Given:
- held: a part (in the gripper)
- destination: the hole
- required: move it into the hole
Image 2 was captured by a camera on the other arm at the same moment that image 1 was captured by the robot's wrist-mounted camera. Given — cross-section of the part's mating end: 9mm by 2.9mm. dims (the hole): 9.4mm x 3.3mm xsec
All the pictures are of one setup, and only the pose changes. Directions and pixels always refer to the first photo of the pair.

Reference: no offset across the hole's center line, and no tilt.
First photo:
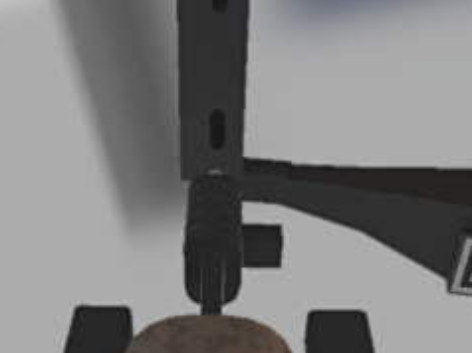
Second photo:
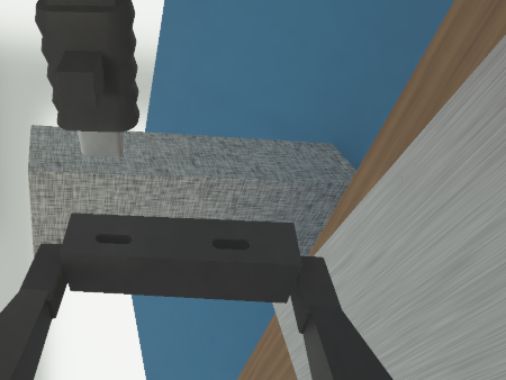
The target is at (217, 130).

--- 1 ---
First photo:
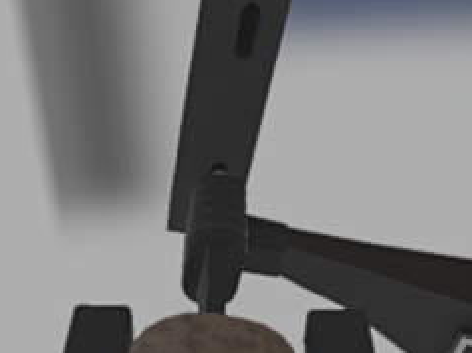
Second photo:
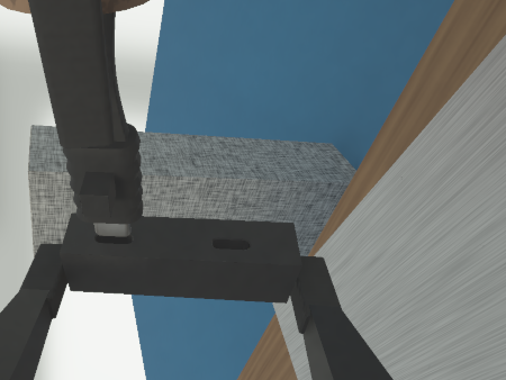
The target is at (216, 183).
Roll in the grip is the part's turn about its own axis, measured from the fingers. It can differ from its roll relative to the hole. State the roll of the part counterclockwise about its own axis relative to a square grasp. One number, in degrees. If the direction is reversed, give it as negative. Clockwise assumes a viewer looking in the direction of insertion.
-9.6

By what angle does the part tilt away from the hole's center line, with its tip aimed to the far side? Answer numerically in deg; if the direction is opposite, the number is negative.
-0.2

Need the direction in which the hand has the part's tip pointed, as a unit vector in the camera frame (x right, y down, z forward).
[0.06, -0.68, 0.73]

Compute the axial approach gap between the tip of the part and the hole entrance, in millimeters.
2 mm

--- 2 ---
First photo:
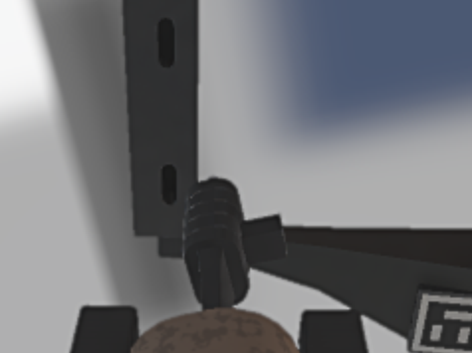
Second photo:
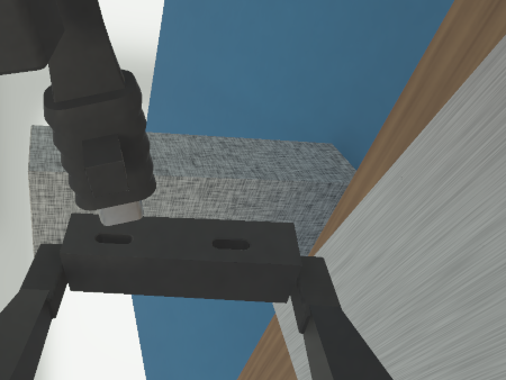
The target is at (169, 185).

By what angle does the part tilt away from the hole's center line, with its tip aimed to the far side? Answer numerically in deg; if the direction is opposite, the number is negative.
-6.4

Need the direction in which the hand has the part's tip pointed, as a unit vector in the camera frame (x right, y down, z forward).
[0.05, -0.65, 0.75]

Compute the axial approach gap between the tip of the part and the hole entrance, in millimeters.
18 mm

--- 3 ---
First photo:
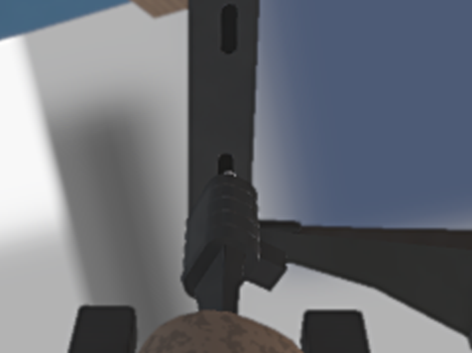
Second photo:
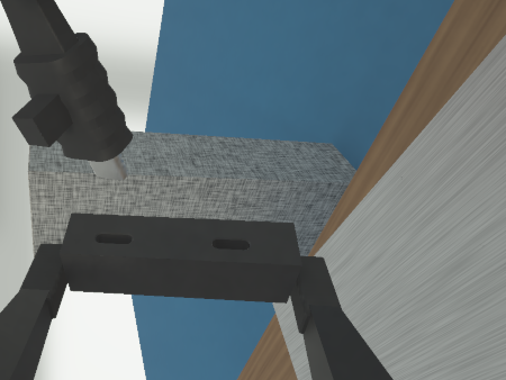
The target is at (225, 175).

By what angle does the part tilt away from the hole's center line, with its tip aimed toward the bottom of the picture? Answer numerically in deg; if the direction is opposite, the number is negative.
-17.4

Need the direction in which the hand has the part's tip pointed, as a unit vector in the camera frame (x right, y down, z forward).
[0.06, -0.68, 0.73]

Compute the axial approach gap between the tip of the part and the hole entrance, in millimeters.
20 mm
